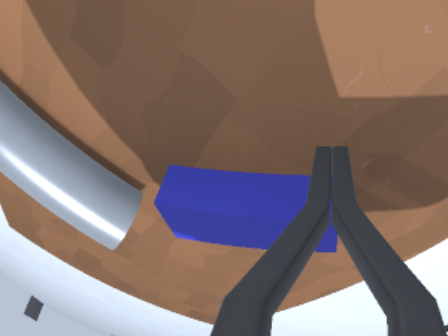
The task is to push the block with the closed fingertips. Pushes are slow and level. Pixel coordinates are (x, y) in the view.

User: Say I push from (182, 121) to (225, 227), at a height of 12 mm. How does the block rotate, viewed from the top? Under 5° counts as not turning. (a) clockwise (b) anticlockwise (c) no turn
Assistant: b
